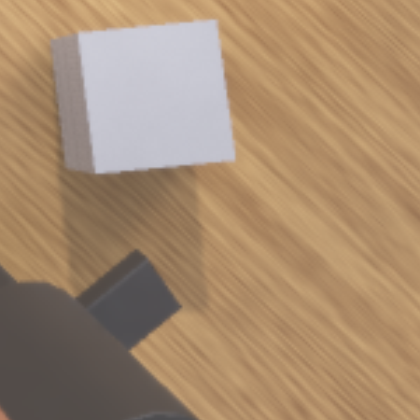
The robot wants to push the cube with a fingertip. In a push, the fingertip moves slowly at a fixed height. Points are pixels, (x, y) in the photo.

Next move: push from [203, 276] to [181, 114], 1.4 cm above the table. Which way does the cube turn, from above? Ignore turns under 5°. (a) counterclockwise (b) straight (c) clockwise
a
